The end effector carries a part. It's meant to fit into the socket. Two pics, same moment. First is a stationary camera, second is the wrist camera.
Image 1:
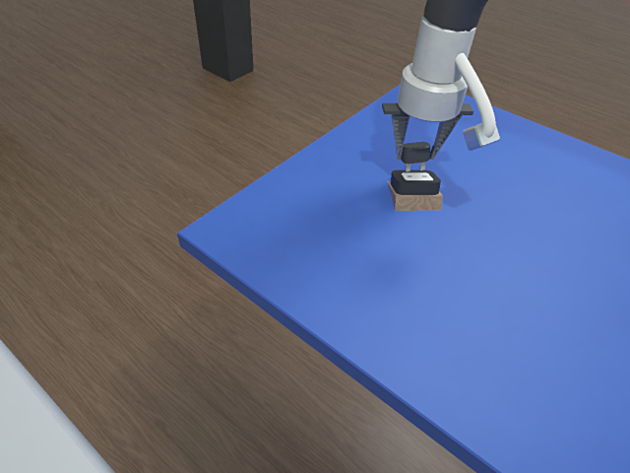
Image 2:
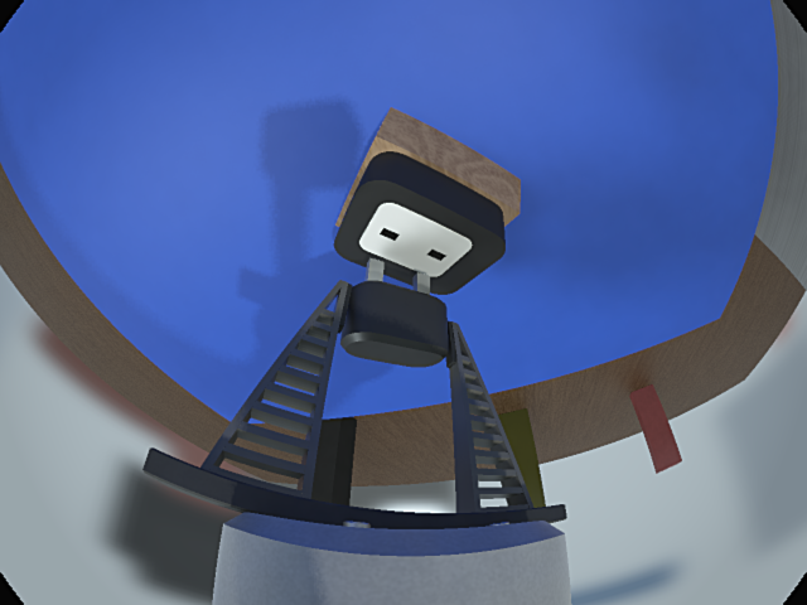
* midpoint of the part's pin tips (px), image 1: [415, 170]
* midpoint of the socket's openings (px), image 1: [417, 176]
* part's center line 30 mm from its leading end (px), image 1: [415, 151]
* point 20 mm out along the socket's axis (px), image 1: [418, 163]
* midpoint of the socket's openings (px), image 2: [413, 244]
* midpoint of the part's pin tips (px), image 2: [399, 268]
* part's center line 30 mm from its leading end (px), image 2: [396, 332]
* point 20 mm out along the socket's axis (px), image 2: [406, 285]
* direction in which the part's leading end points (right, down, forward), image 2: [0.03, -0.87, 0.49]
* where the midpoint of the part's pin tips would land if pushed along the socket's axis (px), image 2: [401, 260]
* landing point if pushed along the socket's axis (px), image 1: [414, 173]
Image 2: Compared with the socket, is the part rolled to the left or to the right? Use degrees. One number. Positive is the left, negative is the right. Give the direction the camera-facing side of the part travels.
0
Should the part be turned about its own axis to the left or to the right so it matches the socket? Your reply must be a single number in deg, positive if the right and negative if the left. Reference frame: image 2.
0
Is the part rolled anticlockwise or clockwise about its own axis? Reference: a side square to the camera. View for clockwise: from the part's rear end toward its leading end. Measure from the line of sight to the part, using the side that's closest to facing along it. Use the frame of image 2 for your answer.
clockwise
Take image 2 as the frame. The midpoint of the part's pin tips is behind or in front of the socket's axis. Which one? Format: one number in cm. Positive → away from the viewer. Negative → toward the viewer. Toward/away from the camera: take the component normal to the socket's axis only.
1.22
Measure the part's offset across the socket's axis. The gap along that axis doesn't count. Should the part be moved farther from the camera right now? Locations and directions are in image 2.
No
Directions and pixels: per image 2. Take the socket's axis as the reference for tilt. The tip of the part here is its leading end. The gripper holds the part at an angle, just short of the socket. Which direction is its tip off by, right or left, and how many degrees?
Left, 7 degrees
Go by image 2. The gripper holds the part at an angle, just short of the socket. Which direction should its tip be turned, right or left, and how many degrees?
Right, 7 degrees
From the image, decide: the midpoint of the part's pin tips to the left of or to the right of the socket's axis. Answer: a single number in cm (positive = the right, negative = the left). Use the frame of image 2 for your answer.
-0.40
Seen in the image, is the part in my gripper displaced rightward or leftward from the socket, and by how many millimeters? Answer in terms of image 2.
Leftward, 4.0 mm
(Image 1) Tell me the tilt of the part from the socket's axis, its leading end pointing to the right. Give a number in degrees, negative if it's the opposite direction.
5
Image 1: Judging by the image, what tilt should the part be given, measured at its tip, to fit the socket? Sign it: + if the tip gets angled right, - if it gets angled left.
-5°
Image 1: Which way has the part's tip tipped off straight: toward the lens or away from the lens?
Away from the lens, by 5°.
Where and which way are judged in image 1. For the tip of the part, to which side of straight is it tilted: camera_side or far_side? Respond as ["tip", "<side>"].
["tip", "far_side"]
